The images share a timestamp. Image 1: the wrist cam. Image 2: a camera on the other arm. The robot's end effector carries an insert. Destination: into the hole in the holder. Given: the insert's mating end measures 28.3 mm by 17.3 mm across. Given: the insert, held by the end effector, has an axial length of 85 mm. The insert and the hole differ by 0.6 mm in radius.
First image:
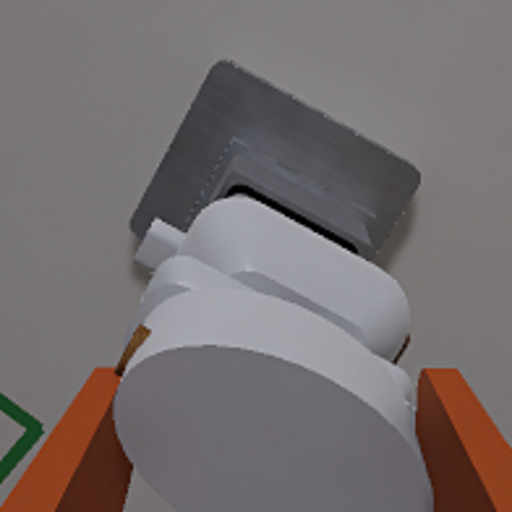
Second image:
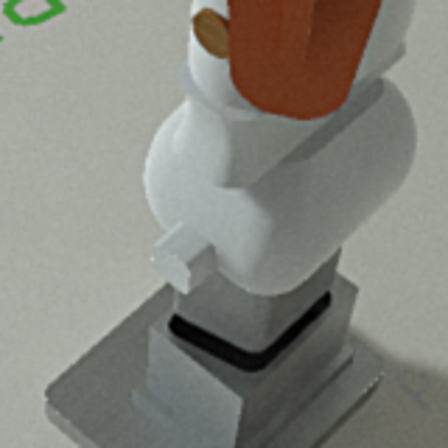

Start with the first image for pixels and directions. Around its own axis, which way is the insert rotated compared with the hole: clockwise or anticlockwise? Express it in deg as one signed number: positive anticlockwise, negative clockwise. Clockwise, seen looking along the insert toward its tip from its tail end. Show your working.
Across its tip, its midline runs from (219, 228) to (335, 290)
Matched to the hole, that would run from (219, 228) to (335, 290)
So it's rolled about 0°
Answer: 0
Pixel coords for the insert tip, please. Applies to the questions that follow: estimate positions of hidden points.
(277, 259)
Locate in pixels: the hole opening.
(276, 253)
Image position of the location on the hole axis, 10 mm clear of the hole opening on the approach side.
(276, 267)
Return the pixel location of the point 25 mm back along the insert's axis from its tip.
(277, 298)
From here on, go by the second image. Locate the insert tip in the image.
(260, 291)
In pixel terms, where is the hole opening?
(256, 306)
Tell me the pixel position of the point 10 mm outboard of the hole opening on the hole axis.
(262, 273)
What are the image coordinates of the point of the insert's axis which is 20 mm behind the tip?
(272, 221)
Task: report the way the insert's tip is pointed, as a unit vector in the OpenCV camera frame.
[-0.01, 0.49, 0.87]
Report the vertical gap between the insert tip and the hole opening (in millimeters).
4.3
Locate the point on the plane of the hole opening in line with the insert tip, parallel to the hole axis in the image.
(257, 305)
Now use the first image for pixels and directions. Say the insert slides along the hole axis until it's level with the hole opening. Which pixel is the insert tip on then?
(277, 253)
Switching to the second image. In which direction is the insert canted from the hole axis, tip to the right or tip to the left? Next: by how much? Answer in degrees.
0 deg
